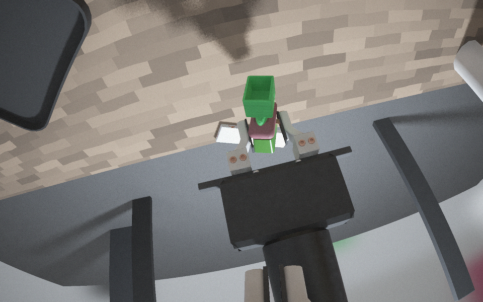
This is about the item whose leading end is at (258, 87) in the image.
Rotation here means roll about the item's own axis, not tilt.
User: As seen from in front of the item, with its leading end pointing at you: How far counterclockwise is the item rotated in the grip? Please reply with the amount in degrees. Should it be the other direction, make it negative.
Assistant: -19.5
